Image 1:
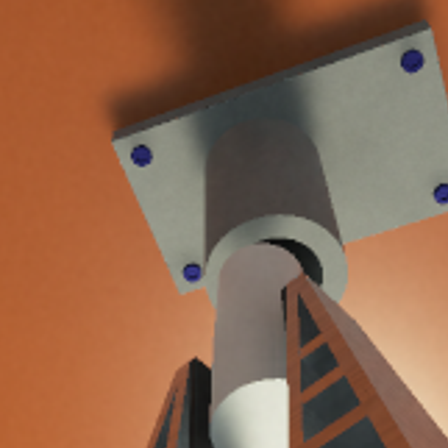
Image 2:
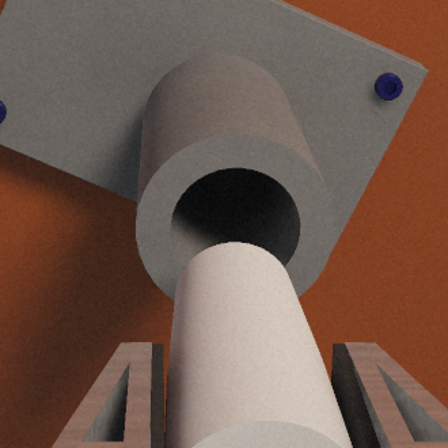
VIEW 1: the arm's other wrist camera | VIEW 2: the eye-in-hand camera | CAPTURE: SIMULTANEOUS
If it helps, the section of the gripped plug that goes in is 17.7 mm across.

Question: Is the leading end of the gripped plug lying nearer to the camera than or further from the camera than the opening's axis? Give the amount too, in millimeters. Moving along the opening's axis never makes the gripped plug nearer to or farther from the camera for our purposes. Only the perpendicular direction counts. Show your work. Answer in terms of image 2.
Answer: Image 2: tip at [233, 296], opening at [235, 229]
Image 1: tip at [260, 280], opening at [276, 278]
Let g be the gap along the axis, d the offset away from image 2's camera, and s the offset to the right in image 2
s ≈ -1.6 mm
In image 2 it looks 8.5 mm out along the axis: 0.4 g + 0.92 d + 0.01 s = 8.5
In image 1 it looks 0.0 mm out along the axis: 0.53 g - 0.6 d + 0.6 s = 0.0
Solving: g = 8.2 mm, d = 5.7 mm
Final answer: Further, 5.7 mm
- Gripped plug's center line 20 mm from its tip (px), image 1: [266, 344]
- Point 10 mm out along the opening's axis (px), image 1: [280, 307]
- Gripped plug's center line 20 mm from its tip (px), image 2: [246, 381]
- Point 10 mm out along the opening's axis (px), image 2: [240, 260]
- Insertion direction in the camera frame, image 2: [0.00, -0.25, 0.97]
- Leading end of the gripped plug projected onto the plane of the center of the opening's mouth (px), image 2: [229, 268]
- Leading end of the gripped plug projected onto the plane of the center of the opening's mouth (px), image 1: [258, 257]
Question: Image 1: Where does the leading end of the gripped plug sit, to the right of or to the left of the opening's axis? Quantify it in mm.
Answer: Left, 2.9 mm
